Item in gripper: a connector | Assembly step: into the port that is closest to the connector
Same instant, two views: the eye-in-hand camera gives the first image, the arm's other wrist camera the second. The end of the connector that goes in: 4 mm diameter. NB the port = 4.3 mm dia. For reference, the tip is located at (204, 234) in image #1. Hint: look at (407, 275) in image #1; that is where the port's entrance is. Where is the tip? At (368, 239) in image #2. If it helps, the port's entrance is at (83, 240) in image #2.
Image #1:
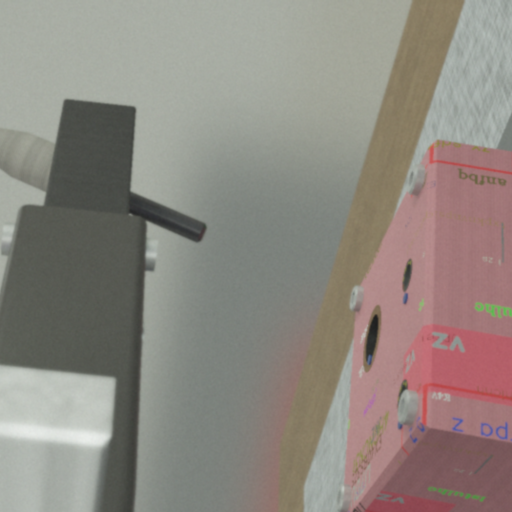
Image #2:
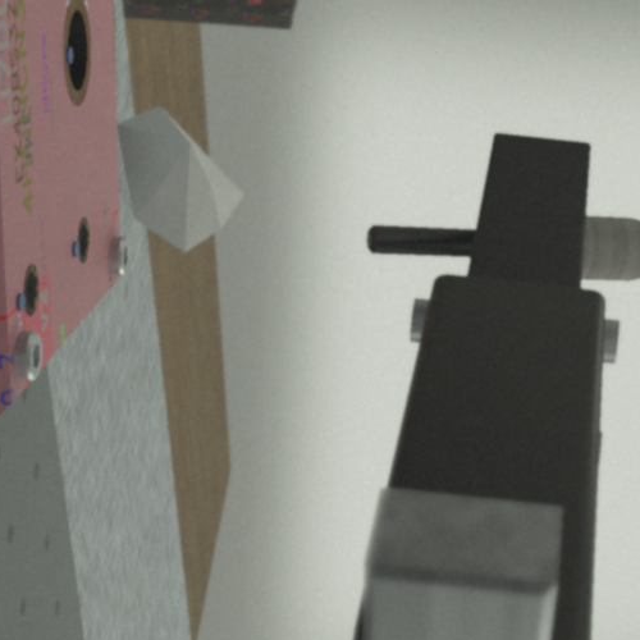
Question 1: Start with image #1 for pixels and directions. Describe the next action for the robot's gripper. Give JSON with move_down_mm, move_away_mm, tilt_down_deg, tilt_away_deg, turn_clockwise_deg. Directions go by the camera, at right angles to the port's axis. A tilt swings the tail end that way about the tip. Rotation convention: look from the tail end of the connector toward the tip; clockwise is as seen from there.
{"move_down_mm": 1.1, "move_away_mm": -3.0, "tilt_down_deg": 14, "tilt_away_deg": -7, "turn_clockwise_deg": 0}
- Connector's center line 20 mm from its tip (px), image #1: (106, 192)
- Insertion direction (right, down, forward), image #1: [0.98, 0.17, -0.07]
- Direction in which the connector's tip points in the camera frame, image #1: [0.90, 0.40, -0.16]
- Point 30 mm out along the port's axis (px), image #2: (312, 254)
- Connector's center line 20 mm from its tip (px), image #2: (509, 244)
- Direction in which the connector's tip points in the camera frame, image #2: [-0.94, 0.00, -0.33]
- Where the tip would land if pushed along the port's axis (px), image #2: (87, 221)
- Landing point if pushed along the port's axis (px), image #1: (404, 268)
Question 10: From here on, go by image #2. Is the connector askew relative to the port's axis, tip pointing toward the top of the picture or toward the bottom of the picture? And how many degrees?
Down, 1°
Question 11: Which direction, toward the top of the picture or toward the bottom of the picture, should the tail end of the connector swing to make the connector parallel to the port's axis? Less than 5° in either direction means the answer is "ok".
ok
